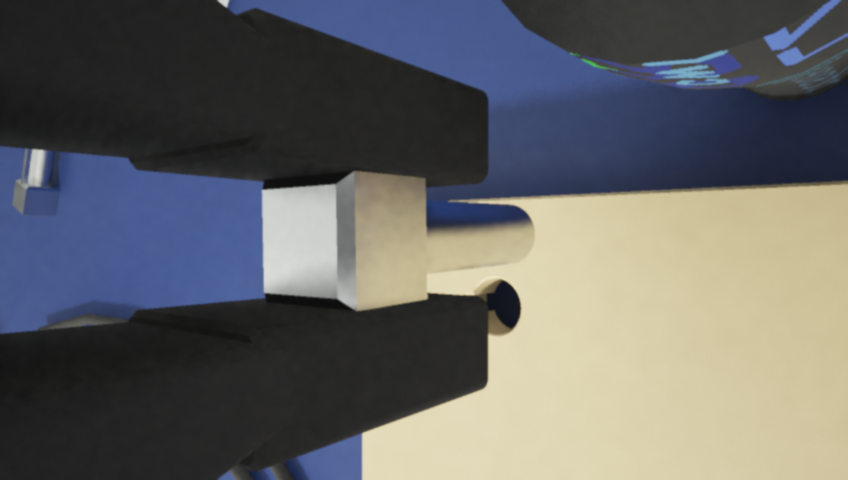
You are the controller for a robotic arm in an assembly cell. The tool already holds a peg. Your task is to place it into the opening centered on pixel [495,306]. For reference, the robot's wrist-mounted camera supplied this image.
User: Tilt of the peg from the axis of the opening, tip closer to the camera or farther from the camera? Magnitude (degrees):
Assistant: farther, 1 degree

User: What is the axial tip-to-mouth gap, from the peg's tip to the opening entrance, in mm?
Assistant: 12.2 mm

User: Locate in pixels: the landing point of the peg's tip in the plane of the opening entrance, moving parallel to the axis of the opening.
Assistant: [551, 234]

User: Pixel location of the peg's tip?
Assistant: [507, 234]

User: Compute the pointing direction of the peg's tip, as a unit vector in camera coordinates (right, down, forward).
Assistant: [0.60, -0.02, 0.80]

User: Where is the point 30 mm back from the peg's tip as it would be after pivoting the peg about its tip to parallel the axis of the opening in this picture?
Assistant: [329, 231]

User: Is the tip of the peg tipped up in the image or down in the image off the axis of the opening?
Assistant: up

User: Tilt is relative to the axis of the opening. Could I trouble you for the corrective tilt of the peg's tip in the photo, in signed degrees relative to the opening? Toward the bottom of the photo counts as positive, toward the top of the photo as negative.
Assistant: +2°

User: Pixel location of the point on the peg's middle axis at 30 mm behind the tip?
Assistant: [335, 240]

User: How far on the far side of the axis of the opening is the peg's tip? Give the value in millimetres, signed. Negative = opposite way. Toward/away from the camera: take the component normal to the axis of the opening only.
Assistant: -10.3

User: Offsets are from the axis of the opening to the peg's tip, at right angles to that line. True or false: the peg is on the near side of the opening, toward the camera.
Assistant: True
